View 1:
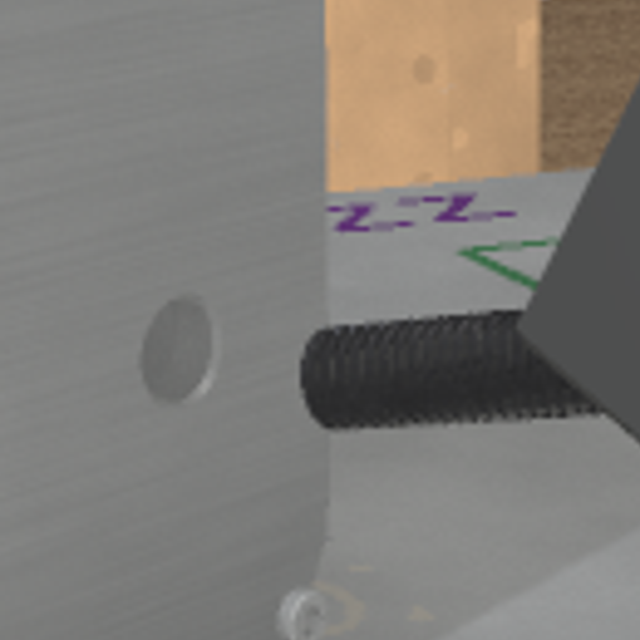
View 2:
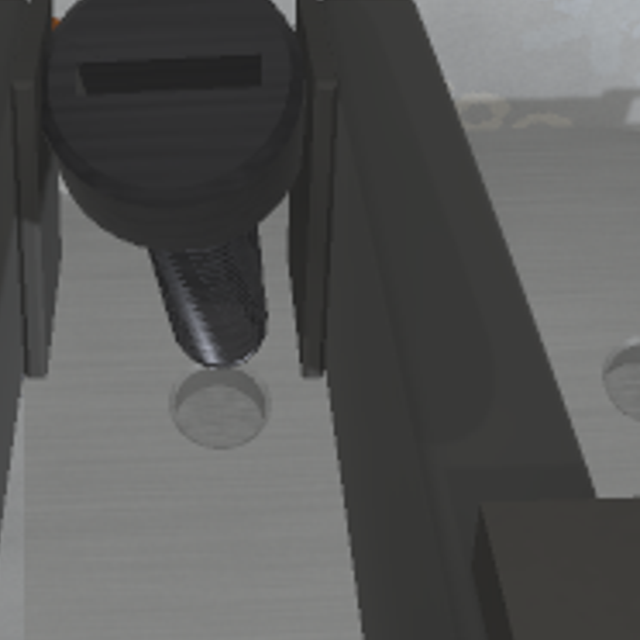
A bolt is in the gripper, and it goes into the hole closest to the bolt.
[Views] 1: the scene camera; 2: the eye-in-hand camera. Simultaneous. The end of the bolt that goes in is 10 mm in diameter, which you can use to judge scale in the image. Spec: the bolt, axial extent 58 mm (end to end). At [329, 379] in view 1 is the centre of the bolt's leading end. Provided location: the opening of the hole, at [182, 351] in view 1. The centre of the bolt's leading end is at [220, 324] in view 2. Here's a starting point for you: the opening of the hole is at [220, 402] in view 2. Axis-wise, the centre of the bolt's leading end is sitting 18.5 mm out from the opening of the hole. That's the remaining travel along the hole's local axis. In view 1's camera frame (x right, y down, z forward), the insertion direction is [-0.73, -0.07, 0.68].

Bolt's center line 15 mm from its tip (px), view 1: [462, 368]
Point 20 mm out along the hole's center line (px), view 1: [338, 388]
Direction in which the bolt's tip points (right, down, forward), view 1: [-0.77, 0.16, 0.61]
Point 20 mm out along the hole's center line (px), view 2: [224, 312]
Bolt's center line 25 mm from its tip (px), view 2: [202, 239]
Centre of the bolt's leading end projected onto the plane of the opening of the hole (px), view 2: [216, 407]
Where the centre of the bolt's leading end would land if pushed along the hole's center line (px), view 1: [185, 345]
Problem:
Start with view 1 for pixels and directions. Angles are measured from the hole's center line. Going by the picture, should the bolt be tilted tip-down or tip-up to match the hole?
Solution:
tip-up
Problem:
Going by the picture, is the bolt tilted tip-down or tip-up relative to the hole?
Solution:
tip-down
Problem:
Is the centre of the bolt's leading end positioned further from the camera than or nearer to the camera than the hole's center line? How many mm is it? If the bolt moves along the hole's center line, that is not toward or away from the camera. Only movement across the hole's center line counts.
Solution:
0 mm
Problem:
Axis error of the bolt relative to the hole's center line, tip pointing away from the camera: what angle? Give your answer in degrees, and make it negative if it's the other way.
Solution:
-1.0
